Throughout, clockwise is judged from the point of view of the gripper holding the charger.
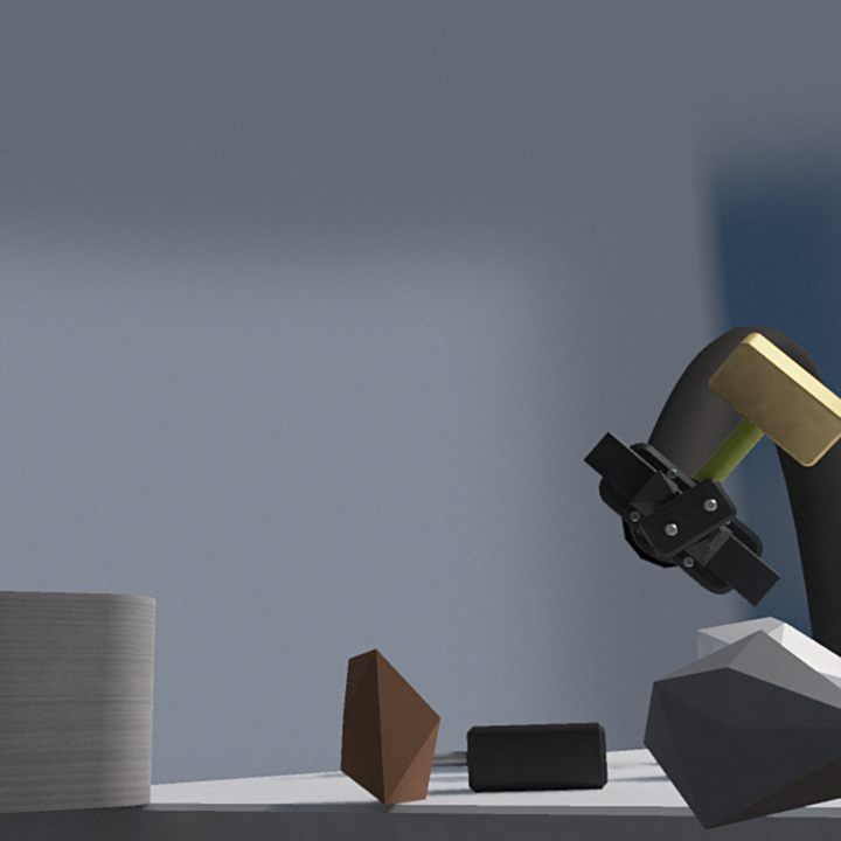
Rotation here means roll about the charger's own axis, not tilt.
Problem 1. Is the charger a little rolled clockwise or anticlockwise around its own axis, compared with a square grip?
Anticlockwise
